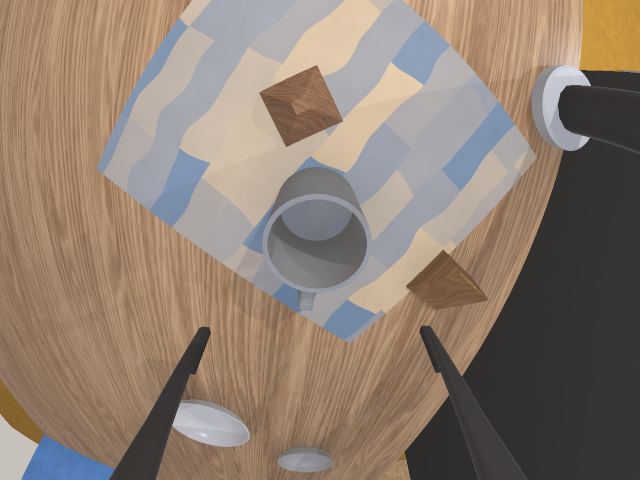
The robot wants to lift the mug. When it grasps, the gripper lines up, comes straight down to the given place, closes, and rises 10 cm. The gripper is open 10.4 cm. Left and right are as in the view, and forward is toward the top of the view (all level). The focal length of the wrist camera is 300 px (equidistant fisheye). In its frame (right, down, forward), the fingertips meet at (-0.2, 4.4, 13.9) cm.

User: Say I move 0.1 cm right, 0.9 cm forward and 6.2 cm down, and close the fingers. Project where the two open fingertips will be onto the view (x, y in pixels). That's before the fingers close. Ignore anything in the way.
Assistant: (235, 254) and (395, 254)

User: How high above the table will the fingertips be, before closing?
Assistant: 8.8 cm

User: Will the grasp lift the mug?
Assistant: No.
